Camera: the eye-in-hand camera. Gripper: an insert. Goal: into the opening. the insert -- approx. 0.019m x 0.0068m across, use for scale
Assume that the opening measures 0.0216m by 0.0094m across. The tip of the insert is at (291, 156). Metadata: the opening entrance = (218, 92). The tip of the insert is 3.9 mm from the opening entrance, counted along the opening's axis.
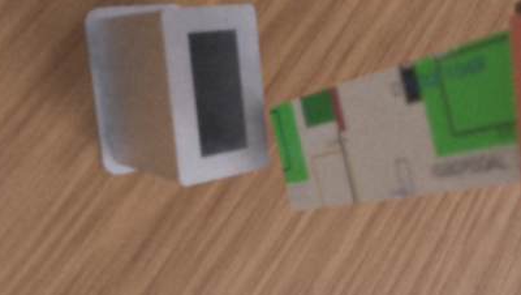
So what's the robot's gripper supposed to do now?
Swing the insert's back end 13.7 degrees toward the bottom of the picture, pivoting on its leading end. Shift the insert 9.6 mm toward the top of the picture and 14.5 mm nearer to the camera. Then guide it straight in.
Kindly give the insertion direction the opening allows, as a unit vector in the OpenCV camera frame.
[-0.65, -0.05, 0.76]
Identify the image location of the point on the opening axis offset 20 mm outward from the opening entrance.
(281, 97)
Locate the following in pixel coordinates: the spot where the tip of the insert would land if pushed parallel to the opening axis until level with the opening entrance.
(279, 154)
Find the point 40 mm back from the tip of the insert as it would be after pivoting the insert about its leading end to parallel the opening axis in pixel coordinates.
(453, 187)
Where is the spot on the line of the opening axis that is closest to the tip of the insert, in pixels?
(229, 93)
